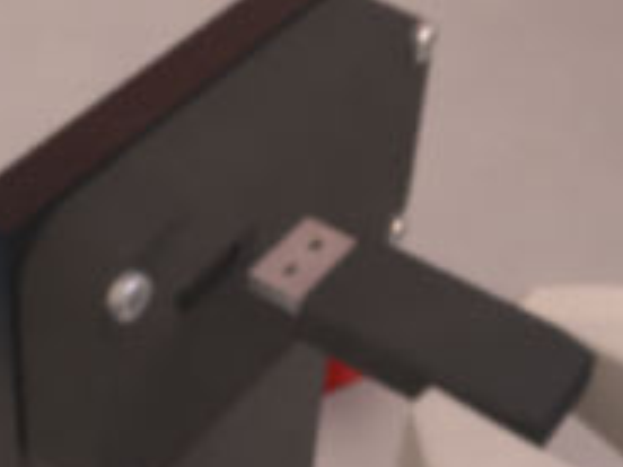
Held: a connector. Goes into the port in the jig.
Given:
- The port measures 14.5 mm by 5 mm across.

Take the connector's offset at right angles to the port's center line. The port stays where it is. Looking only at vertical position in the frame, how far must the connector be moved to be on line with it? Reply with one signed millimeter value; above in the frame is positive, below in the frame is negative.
-7.5 mm
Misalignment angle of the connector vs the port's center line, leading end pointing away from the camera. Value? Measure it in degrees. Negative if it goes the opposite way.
0.9
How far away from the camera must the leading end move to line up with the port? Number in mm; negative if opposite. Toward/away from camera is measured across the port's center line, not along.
-0.3
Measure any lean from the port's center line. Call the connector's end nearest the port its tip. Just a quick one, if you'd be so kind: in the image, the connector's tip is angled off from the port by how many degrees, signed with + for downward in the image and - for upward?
+1.5°
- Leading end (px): [276, 256]
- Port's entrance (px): [208, 280]
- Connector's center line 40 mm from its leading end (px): [544, 393]
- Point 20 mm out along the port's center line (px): [329, 350]
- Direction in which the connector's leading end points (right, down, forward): [-0.79, -0.36, 0.50]
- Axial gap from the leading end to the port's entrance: 6.9 mm
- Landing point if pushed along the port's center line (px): [235, 233]
